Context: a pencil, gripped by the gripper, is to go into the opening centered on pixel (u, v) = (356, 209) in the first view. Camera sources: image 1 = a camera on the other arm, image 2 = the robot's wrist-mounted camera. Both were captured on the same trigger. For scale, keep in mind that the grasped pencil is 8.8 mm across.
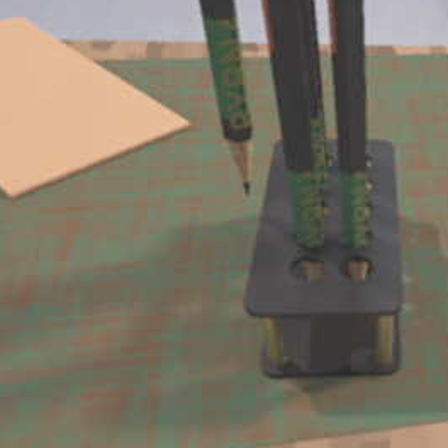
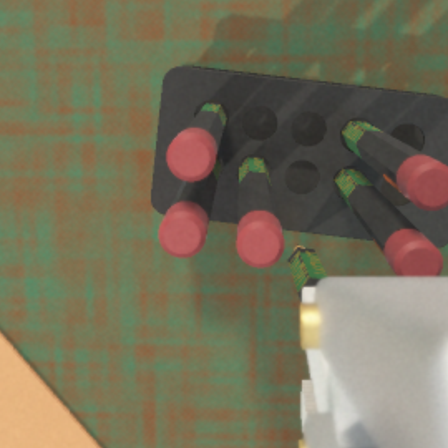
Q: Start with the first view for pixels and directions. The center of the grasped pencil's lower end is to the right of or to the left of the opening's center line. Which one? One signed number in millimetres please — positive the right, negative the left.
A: -33.7

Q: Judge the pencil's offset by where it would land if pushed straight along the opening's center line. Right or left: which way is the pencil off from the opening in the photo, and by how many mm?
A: Left, 33.7 mm

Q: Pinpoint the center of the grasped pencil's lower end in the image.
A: (248, 194)

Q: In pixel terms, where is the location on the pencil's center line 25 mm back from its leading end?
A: (236, 120)

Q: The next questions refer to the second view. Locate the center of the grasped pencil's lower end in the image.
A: (297, 246)

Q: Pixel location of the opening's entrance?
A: (308, 129)

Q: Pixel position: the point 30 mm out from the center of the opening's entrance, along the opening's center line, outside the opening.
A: (319, 140)

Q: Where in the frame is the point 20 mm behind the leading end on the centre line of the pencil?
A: (303, 261)

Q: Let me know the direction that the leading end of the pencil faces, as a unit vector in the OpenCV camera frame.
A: [0.04, -0.14, 0.99]

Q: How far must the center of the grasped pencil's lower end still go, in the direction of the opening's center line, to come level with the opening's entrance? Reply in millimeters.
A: 6.2 mm

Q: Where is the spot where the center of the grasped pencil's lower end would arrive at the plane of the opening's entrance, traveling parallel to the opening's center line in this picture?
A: (296, 241)

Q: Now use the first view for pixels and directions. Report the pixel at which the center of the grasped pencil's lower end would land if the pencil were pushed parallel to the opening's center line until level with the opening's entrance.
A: (251, 210)
